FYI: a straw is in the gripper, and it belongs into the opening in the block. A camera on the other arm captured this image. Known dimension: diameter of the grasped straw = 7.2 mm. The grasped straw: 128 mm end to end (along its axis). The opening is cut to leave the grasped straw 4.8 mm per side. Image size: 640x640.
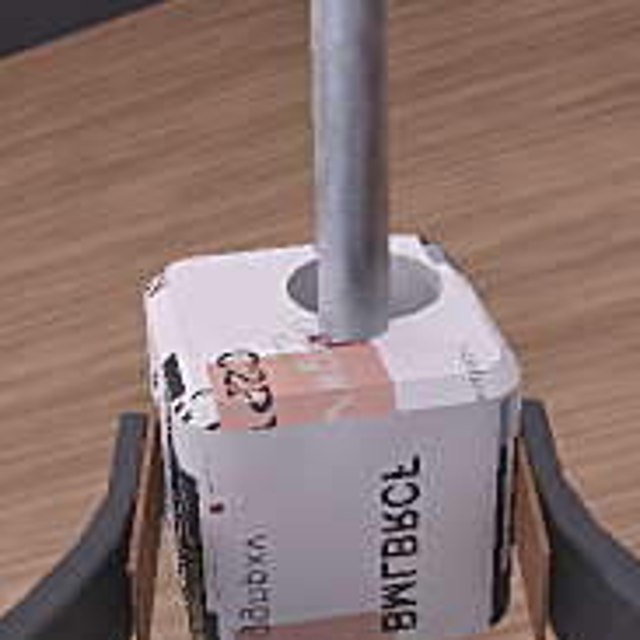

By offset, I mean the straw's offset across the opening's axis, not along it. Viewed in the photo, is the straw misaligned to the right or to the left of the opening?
Left
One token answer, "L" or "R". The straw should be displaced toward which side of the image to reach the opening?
R
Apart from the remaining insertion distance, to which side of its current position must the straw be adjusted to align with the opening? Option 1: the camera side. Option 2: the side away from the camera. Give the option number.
2
